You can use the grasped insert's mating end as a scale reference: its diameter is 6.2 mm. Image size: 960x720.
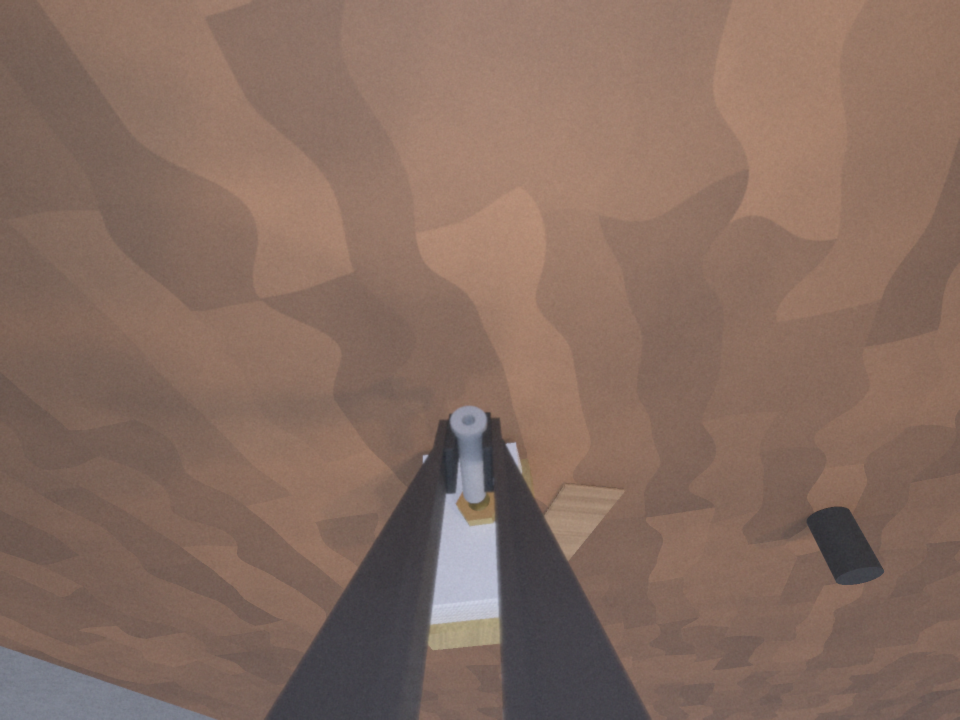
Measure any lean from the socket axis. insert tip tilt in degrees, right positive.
-8
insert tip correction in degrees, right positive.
8
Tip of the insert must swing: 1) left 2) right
2
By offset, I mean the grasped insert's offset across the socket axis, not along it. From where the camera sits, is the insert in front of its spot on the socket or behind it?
in front
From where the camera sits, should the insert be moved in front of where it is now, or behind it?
behind
